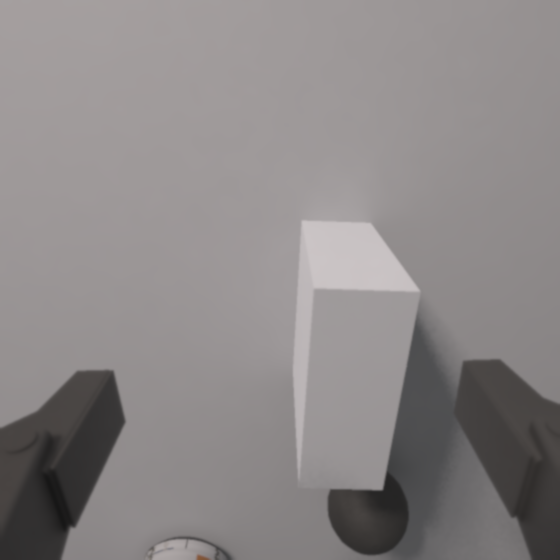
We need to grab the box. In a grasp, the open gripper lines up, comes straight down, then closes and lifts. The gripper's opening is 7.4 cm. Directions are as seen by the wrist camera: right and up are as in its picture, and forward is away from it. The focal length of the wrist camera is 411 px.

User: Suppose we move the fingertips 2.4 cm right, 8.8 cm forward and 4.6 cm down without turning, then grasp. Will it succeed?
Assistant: Yes

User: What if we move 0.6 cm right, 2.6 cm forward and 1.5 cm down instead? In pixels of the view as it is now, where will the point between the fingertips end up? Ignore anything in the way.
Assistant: (306, 422)

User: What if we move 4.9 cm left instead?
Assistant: (66, 391)
